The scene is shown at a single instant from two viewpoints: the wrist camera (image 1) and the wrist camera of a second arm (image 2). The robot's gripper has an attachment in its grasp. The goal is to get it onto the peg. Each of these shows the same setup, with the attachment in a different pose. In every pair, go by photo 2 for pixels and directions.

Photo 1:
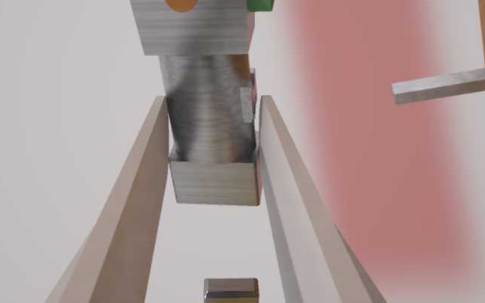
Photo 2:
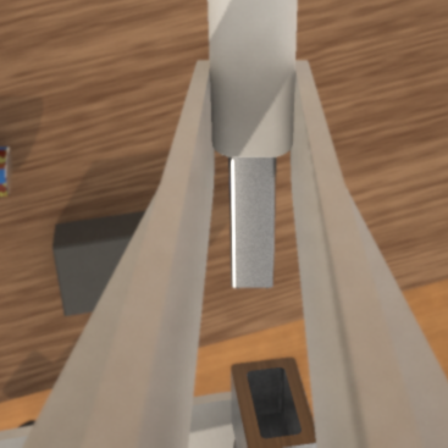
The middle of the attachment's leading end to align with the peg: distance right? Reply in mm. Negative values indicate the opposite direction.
-4.4

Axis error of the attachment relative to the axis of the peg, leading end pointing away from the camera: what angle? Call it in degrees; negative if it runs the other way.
6

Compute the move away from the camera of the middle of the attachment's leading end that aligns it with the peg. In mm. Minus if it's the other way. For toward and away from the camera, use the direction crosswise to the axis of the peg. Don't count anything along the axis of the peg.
3.3

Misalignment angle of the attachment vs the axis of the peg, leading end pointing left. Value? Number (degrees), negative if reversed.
0
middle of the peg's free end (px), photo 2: [252, 258]
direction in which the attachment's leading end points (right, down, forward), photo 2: [0.01, -0.89, -0.46]

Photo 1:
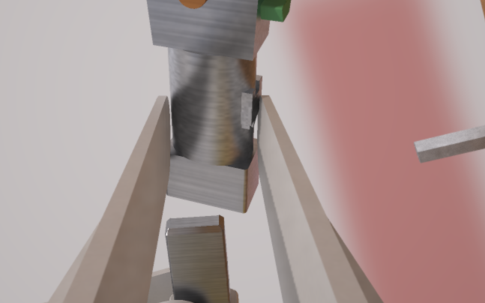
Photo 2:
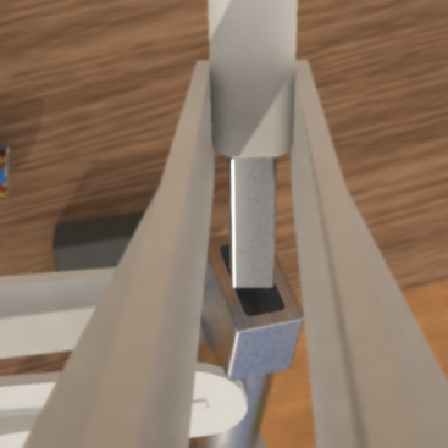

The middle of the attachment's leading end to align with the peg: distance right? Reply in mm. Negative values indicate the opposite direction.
0.2

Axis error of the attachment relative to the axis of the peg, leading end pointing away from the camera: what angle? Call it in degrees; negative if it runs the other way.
-4

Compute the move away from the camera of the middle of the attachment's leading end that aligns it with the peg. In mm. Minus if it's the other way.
-6.6

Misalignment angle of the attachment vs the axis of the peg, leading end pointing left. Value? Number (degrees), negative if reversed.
-8
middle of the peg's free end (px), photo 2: [252, 258]
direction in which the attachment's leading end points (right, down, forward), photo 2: [0.14, -0.79, -0.60]

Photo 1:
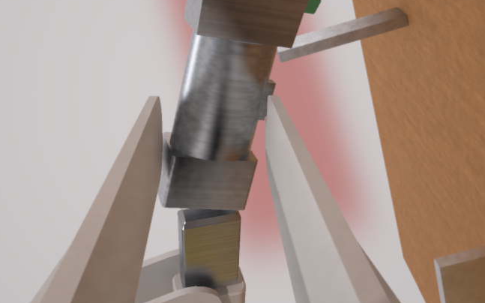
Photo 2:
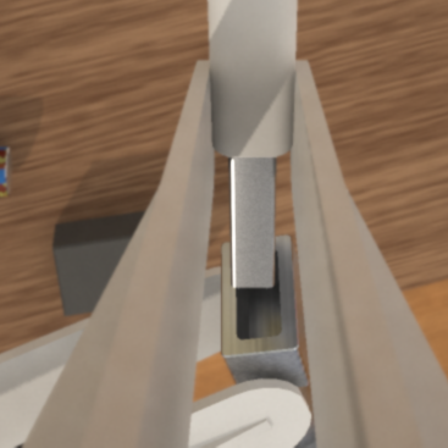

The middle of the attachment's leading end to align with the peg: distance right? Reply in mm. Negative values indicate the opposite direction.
-1.0

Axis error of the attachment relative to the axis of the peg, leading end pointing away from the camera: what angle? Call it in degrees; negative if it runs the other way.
-15

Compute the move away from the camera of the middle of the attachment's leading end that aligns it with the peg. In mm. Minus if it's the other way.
2.9

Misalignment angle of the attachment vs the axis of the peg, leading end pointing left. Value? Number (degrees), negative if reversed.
10
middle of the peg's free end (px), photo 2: [252, 258]
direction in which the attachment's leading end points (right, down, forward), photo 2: [-0.18, -0.66, -0.73]

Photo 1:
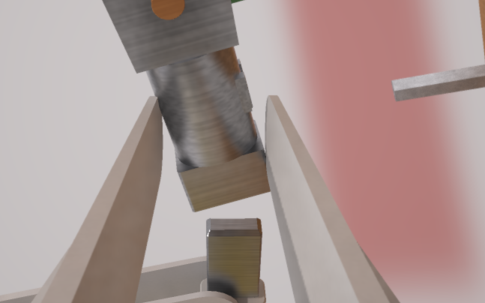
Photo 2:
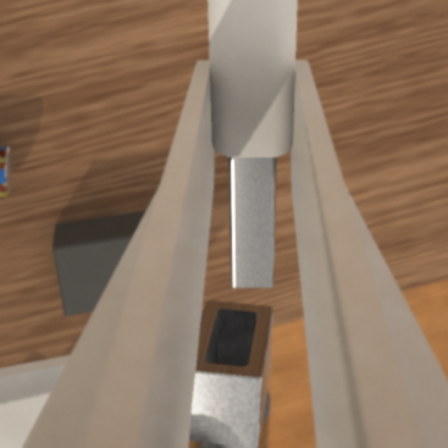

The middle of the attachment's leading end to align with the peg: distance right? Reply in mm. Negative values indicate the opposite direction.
4.1

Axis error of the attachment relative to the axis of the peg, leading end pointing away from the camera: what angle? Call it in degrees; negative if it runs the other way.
14

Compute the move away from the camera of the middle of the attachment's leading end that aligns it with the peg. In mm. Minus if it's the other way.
1.5

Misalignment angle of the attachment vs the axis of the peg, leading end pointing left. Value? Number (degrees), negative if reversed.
-2
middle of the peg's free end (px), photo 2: [252, 258]
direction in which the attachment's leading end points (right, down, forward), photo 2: [0.04, -0.94, -0.33]

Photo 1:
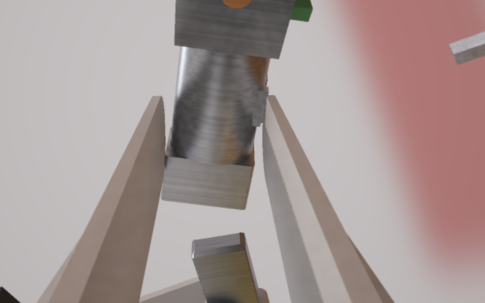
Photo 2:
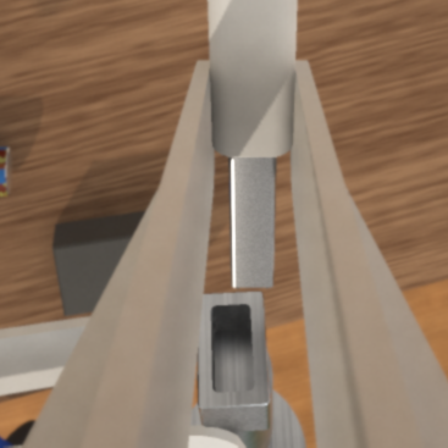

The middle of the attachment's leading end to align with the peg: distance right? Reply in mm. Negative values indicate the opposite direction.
4.3

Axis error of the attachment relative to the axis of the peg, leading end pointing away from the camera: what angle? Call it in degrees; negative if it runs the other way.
-19

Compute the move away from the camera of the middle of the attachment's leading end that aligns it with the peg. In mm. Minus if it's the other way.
-1.8

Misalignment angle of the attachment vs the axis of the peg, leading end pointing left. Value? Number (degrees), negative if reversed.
1
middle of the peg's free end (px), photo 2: [252, 258]
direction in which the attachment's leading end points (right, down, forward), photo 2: [-0.02, -0.61, -0.79]
